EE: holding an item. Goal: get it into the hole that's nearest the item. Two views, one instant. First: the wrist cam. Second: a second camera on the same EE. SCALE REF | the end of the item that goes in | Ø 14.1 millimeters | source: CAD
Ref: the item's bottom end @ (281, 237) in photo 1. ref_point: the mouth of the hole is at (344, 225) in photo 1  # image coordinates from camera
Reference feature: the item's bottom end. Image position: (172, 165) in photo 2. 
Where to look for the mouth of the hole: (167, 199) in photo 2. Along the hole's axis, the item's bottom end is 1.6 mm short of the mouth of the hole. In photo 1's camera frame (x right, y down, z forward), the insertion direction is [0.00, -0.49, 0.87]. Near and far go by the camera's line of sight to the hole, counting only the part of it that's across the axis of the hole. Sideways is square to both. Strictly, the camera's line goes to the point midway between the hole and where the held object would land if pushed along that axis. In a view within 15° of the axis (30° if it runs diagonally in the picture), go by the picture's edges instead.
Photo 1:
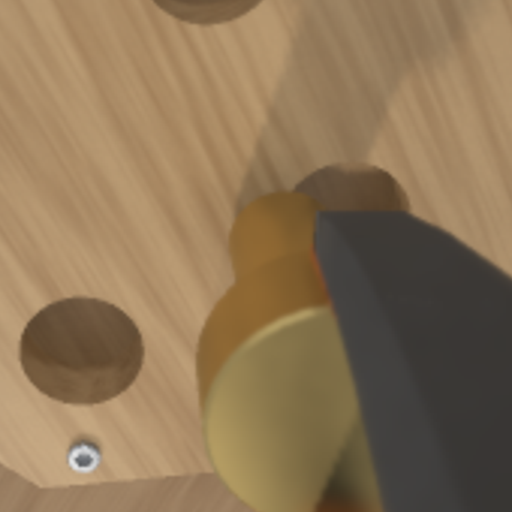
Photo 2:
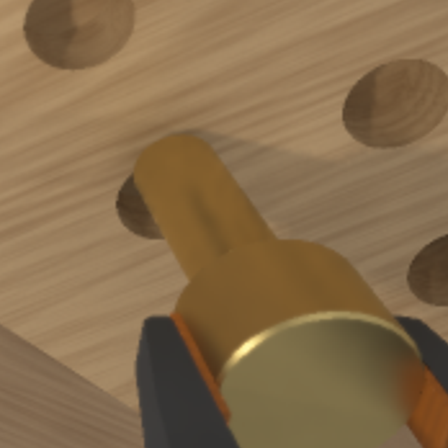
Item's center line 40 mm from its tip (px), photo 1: (330, 401)
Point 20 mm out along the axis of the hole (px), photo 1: (377, 293)
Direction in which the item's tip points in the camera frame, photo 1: [0.02, -0.49, 0.87]
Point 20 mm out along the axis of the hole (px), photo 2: (219, 289)
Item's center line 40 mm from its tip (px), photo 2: (299, 366)
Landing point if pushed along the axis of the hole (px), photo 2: (169, 159)
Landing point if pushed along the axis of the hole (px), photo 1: (279, 232)

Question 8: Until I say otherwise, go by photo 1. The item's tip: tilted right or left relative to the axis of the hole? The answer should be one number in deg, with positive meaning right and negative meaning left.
1
